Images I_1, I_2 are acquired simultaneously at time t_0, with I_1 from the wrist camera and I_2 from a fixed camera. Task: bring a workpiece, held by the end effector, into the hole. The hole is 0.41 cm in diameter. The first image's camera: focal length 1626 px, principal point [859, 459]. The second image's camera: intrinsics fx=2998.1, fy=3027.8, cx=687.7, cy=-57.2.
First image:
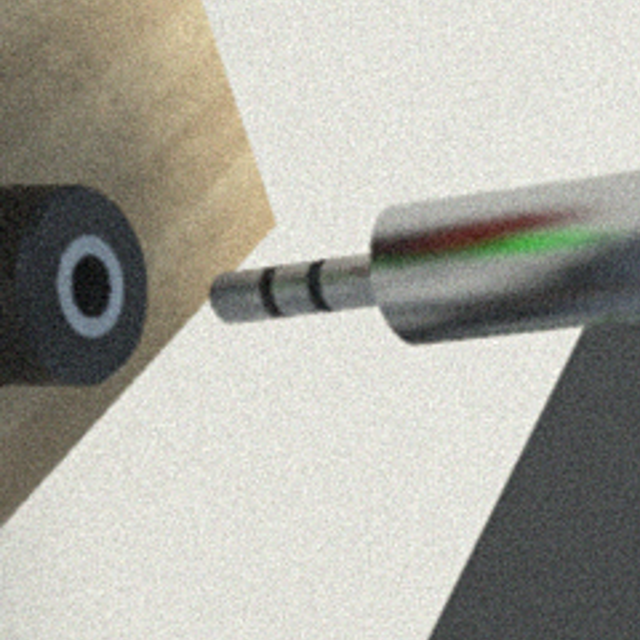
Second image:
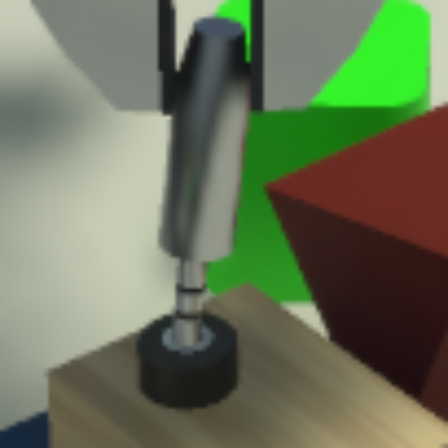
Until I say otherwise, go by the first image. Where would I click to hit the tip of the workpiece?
[220, 299]

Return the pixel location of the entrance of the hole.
[90, 286]

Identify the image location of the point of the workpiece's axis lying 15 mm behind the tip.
[421, 273]

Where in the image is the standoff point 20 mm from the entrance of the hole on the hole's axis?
[387, 288]

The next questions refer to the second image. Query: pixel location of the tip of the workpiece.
[185, 343]

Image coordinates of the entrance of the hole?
[187, 337]

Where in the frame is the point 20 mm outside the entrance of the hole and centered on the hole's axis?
[184, 202]

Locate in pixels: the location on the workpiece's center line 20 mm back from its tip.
[200, 199]

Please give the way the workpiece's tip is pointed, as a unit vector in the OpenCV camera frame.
[-0.16, 0.91, 0.37]

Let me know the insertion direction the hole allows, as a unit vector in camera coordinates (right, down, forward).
[-0.06, 0.89, 0.46]

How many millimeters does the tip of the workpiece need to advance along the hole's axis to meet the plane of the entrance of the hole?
4 mm

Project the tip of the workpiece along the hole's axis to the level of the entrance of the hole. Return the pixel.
[185, 372]

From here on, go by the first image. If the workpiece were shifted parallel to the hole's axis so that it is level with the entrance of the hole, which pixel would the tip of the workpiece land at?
[161, 299]

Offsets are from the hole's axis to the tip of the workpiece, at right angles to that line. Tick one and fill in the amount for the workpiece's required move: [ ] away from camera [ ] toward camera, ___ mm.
Toward camera, 7 mm

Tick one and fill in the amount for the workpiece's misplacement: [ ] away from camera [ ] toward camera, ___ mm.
Away from camera, 7 mm

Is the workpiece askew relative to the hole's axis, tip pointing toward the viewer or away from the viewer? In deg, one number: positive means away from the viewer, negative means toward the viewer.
3.4

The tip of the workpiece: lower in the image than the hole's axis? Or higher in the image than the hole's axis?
lower

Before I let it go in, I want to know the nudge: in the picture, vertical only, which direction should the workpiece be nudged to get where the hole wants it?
Up

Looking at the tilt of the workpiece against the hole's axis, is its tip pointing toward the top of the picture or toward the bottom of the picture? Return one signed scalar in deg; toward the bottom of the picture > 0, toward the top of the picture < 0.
6.9

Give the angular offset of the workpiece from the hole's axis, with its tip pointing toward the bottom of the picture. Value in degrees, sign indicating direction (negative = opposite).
6.9
